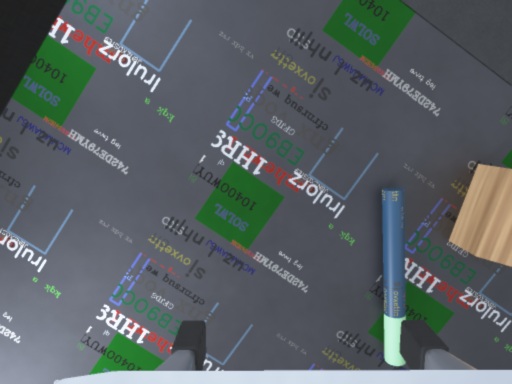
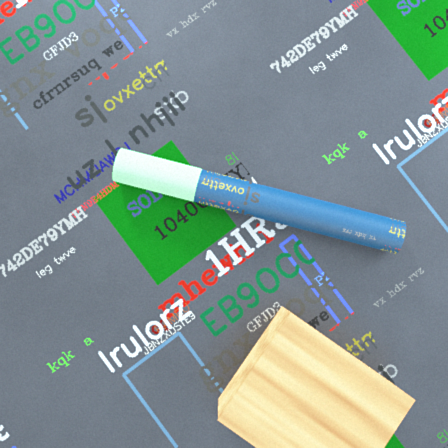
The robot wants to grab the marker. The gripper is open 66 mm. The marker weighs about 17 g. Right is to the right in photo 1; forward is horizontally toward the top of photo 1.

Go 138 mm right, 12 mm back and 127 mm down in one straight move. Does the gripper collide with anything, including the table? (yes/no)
no
